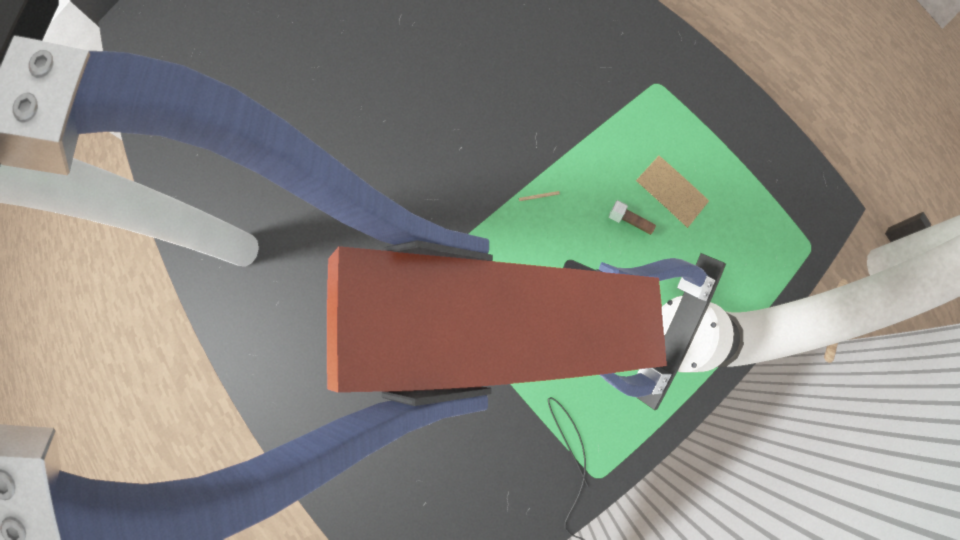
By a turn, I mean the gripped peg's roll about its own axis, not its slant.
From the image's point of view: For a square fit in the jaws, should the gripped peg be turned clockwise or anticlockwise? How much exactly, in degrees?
clockwise, 6°
